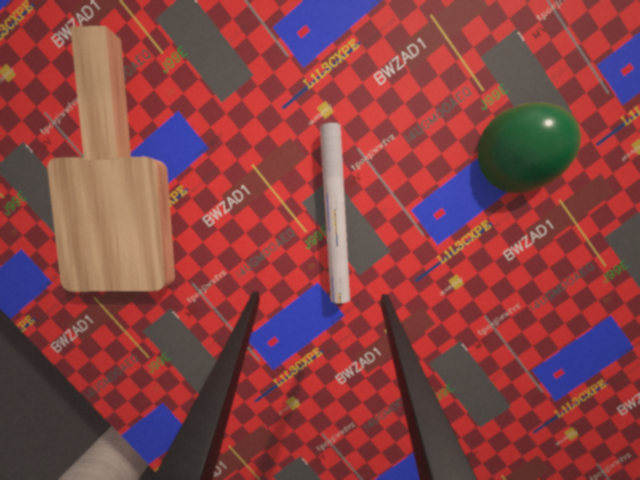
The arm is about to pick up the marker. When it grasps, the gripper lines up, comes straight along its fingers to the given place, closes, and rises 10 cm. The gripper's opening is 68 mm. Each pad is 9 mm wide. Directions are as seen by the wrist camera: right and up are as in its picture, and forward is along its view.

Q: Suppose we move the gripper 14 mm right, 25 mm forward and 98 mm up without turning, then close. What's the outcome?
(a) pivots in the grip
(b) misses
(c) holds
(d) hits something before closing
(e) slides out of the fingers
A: b

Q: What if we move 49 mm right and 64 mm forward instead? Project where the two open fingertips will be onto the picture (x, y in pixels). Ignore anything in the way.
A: [338, 277] and [421, 279]

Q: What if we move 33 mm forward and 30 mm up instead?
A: [271, 241] and [368, 242]

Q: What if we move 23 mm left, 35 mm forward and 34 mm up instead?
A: [239, 236] and [336, 238]
